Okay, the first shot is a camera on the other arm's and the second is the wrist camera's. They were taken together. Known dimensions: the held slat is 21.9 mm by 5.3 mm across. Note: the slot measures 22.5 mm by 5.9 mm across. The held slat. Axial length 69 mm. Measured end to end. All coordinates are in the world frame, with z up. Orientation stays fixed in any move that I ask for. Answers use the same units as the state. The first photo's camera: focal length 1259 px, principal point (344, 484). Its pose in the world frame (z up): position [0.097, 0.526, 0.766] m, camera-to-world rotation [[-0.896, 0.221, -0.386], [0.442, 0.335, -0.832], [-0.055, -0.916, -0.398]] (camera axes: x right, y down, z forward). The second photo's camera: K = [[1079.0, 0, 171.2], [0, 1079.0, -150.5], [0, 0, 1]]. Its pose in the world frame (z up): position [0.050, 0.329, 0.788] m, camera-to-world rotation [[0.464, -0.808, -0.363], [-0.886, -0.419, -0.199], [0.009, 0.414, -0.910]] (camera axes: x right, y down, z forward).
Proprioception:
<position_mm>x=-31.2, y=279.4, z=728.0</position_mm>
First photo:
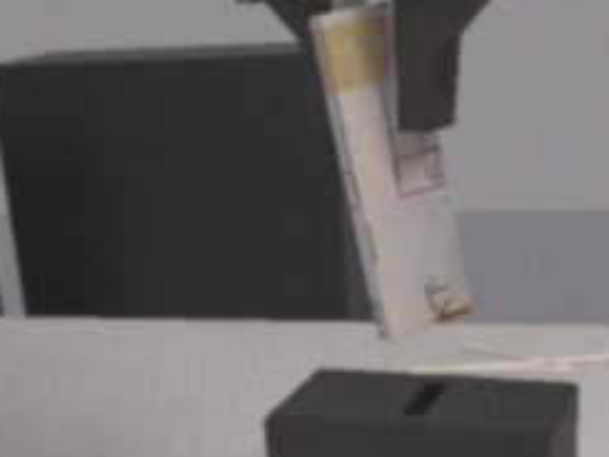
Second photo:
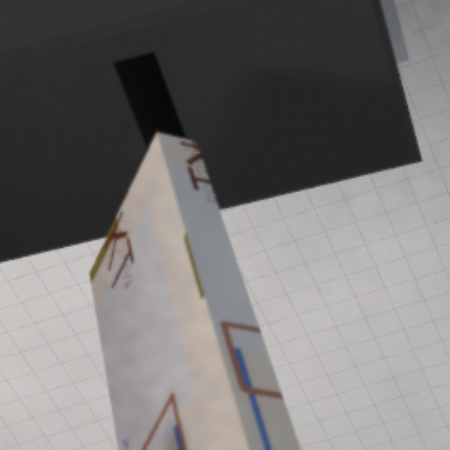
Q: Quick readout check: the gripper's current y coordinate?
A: 279.4
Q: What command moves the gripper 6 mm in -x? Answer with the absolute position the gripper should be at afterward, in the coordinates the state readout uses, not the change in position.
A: x=-37.2, y=279.4, z=728.0
